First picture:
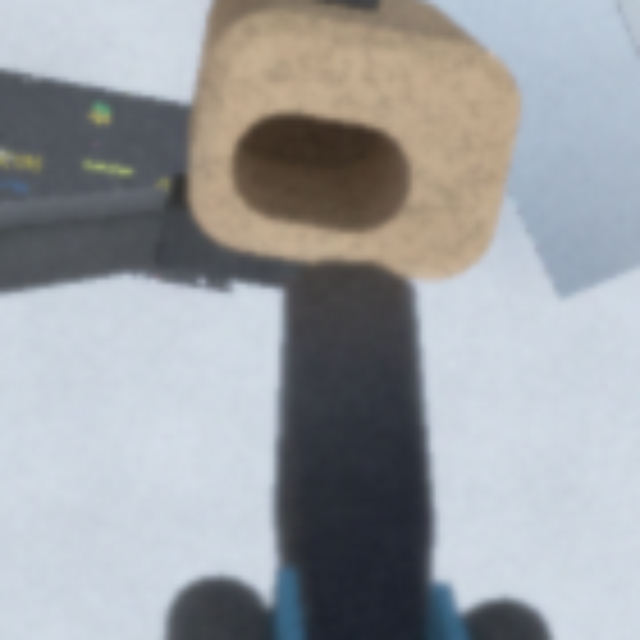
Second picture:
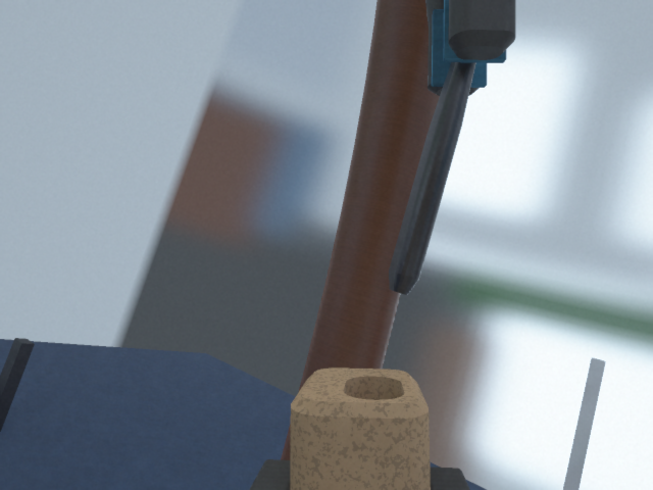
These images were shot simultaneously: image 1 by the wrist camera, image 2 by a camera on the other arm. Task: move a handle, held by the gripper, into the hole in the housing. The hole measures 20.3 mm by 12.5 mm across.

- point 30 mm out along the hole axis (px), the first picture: (343, 239)
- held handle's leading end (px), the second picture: (398, 292)
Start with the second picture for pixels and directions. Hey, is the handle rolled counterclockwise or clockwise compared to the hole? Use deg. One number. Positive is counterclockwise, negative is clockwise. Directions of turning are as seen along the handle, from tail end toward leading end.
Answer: 7.1
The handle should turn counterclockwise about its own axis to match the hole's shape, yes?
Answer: no
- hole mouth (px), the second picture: (373, 386)
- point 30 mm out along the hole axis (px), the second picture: (372, 248)
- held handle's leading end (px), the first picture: (349, 274)
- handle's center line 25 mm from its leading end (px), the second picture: (428, 185)
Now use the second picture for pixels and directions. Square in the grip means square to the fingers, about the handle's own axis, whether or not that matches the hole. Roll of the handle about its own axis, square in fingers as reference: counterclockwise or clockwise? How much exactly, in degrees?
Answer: 2.9° counterclockwise
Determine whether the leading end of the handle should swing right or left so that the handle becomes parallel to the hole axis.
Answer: right
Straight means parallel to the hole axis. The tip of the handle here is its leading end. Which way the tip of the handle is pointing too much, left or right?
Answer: It points too much to the left.
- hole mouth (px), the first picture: (321, 173)
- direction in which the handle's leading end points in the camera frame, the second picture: [-0.28, 0.96, -0.03]
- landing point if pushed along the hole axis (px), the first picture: (334, 226)
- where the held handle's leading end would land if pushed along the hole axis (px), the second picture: (399, 384)
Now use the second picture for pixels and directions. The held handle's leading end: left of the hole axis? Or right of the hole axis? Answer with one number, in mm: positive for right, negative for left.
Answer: 6
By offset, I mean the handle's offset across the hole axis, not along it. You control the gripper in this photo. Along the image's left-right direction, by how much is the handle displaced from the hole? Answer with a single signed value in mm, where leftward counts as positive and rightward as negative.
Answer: -6 mm
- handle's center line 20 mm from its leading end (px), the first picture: (351, 389)
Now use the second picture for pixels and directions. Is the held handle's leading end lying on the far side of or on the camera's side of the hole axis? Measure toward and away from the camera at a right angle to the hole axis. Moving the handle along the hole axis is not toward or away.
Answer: far side
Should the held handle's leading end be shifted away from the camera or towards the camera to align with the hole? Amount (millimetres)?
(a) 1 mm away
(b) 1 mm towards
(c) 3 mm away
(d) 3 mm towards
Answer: d
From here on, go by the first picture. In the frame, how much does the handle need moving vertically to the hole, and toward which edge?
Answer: 6 mm, toward the top edge
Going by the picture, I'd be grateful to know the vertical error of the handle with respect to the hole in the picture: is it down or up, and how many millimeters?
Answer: Down, 6 mm
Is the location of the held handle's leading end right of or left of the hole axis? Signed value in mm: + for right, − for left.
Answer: 1
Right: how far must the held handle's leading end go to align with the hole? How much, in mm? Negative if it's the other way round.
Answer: -1
